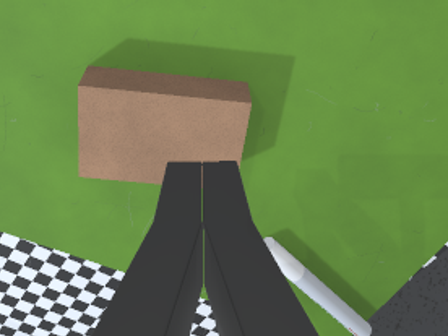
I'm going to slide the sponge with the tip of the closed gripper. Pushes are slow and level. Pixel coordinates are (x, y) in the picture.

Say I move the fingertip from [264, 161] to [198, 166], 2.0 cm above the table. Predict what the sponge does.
It slides, and turns clockwise by about 15° (seen from above).
